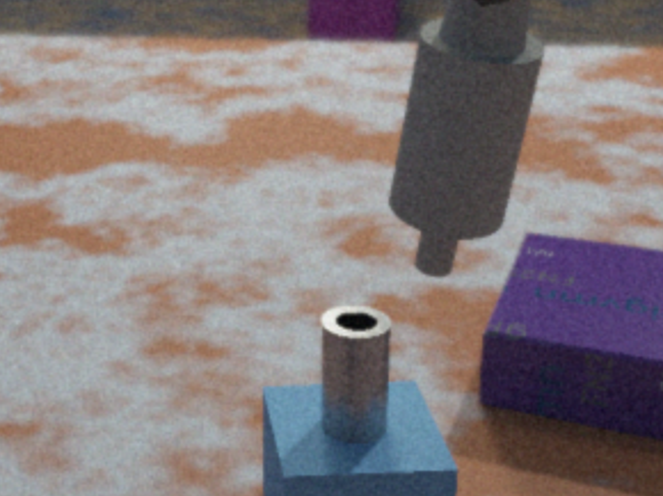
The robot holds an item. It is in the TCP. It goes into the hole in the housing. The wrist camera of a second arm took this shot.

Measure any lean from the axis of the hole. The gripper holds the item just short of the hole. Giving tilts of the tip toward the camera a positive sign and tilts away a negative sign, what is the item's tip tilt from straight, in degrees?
-7.1°
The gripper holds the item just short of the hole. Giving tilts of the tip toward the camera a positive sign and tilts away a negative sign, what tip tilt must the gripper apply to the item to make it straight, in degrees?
+7.1°
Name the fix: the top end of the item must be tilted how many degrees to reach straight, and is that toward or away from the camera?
7.1 degrees away from the camera
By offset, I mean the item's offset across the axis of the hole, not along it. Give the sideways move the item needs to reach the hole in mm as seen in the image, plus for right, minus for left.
-9.2 mm
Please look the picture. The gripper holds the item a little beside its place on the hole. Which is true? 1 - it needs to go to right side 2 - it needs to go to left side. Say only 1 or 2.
2
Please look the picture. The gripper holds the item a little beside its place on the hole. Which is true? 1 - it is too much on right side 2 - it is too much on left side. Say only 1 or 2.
1
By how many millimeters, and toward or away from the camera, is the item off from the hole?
6.0 mm away from the camera.
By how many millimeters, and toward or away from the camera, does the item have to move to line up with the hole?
6.0 mm toward the camera.
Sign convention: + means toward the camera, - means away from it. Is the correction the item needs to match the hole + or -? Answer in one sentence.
The correction is +.
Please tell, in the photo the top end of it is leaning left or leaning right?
right
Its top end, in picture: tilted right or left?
right
